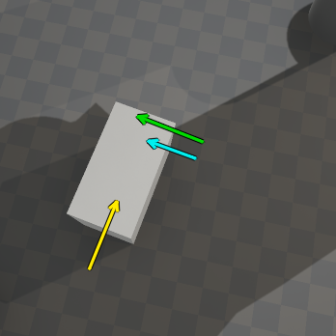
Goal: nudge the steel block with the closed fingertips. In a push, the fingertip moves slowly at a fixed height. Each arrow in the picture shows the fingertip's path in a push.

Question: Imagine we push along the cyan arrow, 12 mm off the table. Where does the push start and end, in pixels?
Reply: From (195, 158) to (148, 141)

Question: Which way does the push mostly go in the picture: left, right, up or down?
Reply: left

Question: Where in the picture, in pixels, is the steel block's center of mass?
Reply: (125, 178)

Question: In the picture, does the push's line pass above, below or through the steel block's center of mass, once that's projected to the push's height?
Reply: Above it

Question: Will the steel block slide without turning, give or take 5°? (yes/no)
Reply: no
